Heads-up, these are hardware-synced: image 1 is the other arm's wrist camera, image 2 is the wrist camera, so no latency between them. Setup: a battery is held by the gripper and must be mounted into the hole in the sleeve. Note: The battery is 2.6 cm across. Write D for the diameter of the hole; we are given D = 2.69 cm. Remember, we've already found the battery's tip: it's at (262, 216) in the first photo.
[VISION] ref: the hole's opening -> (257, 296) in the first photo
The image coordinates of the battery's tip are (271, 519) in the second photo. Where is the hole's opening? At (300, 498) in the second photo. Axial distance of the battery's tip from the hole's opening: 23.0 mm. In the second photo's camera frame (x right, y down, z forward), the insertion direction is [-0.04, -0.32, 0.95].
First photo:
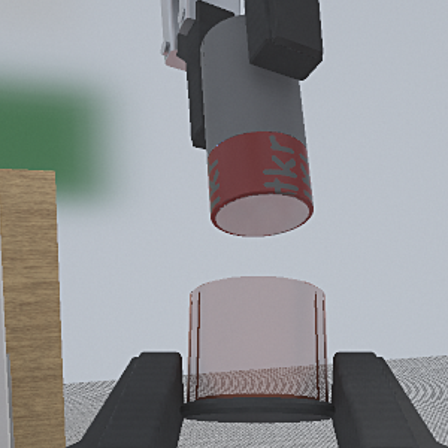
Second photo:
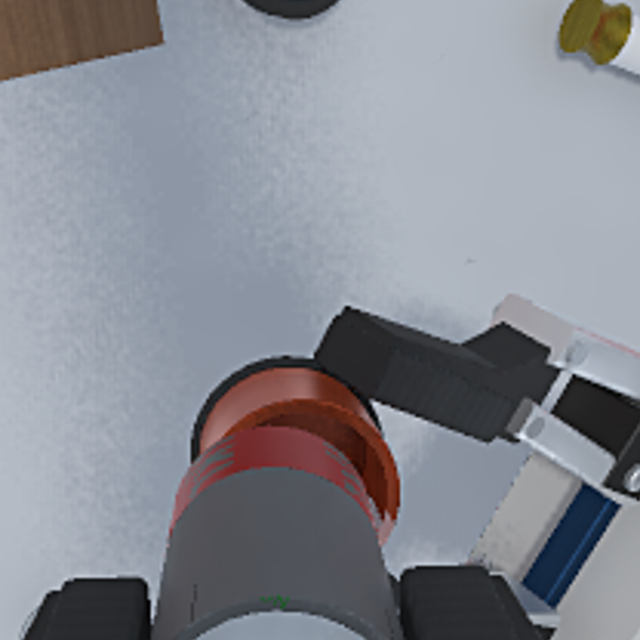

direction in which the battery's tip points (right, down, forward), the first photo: [0.07, 0.96, -0.26]
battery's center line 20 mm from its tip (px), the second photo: (273, 584)
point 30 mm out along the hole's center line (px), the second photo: (321, 570)
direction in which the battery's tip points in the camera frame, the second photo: [0.01, -0.37, 0.93]
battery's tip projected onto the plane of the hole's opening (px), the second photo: (261, 470)
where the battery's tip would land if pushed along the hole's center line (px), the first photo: (262, 305)
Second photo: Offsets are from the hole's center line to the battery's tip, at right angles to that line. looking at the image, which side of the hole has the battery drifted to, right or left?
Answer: left
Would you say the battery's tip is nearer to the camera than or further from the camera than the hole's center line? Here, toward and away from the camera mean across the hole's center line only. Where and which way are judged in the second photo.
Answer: nearer
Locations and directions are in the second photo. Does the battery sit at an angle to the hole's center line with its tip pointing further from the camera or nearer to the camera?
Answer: nearer
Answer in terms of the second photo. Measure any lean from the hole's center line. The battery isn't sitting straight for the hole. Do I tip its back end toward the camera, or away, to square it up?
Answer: Toward
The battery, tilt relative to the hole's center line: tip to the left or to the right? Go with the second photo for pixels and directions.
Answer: right
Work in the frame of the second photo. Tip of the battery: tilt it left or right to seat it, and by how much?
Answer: Left by 4°
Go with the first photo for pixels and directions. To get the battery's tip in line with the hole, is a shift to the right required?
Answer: no
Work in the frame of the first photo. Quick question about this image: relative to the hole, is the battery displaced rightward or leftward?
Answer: It's displaced rightward.
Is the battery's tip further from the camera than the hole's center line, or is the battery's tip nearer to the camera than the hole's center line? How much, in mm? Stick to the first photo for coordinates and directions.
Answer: 7 mm further
